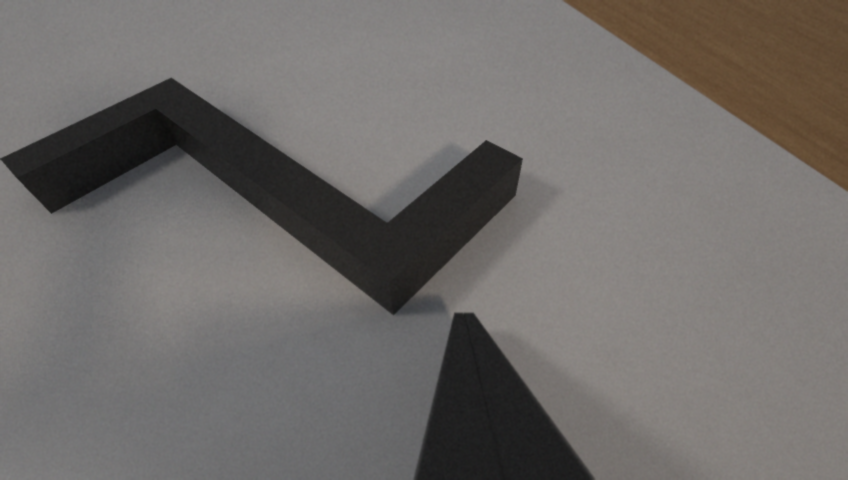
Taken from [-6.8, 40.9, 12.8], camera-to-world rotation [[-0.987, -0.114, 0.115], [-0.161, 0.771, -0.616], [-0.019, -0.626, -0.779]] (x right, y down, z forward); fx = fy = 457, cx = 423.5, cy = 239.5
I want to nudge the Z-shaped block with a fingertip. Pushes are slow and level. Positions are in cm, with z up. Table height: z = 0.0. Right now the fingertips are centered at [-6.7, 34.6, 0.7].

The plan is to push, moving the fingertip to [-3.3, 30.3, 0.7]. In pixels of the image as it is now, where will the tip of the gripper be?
[381, 210]

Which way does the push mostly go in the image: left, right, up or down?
up

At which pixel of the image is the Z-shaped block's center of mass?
[264, 177]

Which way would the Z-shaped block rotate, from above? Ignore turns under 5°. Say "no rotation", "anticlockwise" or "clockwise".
anticlockwise
